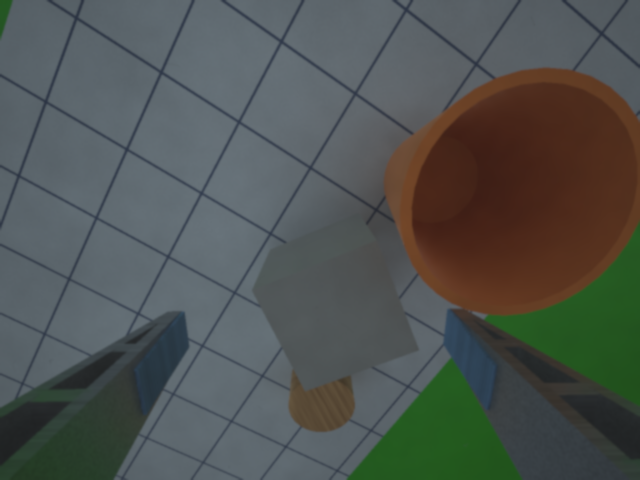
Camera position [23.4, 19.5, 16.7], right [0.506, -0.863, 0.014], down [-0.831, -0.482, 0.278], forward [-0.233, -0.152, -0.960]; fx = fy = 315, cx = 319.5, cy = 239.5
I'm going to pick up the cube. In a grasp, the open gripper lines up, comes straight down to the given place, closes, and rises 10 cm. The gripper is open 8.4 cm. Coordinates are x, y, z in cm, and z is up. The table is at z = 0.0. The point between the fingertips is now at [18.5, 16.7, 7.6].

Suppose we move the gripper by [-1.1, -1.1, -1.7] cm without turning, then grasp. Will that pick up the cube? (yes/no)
no

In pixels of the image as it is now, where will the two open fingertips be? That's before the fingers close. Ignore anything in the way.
[220, 339] and [435, 336]
